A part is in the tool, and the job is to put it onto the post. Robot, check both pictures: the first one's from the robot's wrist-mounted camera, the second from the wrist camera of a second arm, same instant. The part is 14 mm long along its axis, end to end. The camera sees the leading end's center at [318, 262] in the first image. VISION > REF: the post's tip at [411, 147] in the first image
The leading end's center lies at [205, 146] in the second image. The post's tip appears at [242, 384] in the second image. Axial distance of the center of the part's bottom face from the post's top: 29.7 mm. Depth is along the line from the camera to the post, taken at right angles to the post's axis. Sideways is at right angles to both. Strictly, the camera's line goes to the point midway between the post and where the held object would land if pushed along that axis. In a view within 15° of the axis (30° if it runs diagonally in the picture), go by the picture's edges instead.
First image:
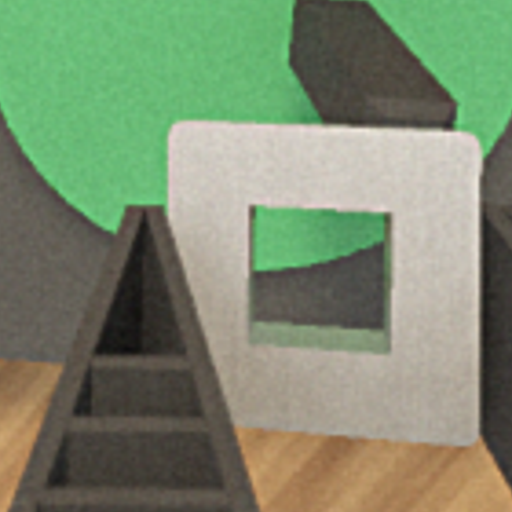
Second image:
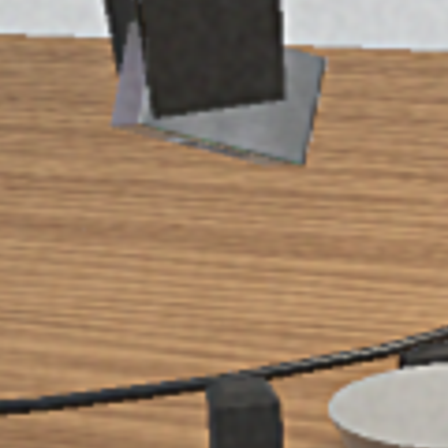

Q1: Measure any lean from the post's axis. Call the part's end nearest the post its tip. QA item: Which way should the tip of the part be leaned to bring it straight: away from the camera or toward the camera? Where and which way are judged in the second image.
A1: The tip should be leaned 14° away from the camera.
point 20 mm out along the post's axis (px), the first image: [463, 219]
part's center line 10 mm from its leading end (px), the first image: [319, 273]
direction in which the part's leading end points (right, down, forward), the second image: [-0.22, 0.96, 0.17]

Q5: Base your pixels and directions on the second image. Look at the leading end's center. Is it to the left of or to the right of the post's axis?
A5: left

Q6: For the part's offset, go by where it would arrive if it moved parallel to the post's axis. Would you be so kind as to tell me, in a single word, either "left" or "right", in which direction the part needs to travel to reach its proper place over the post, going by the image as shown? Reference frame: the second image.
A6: right
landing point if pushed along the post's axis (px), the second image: [218, 356]

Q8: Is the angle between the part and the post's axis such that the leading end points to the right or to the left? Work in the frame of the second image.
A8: left

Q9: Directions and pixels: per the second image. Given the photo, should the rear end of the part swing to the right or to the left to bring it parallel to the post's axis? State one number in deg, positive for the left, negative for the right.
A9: +15
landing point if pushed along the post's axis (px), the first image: [266, 148]
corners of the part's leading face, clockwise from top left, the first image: [183, 120], [463, 131], [462, 413], [178, 390]
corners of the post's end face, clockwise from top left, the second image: [217, 380], [260, 376], [267, 389], [224, 393]

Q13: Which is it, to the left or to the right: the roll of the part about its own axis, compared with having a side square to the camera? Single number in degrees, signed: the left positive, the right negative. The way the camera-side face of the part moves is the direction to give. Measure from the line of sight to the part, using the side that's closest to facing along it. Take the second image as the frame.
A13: -12

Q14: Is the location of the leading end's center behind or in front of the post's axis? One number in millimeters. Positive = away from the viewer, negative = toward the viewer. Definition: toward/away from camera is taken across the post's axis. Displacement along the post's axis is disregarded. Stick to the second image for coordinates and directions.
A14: +14.3
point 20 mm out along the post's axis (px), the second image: [234, 240]
